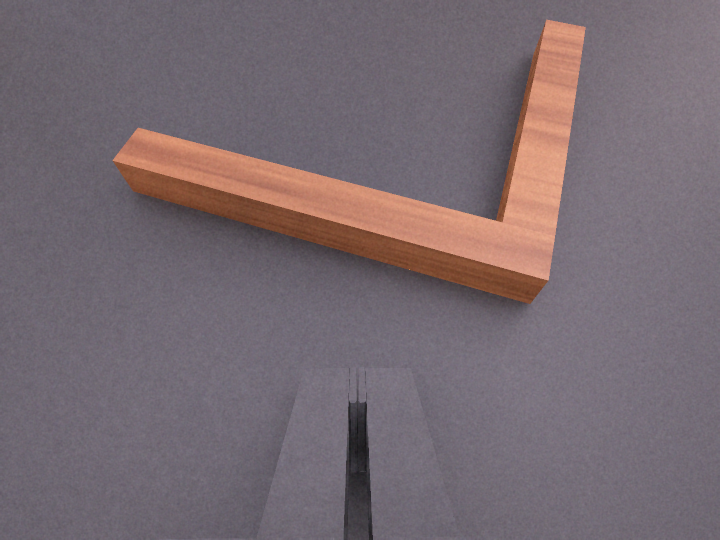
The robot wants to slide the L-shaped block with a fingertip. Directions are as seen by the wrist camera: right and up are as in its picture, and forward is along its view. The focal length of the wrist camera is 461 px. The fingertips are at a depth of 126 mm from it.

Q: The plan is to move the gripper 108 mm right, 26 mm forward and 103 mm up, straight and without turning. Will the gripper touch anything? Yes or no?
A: Yes
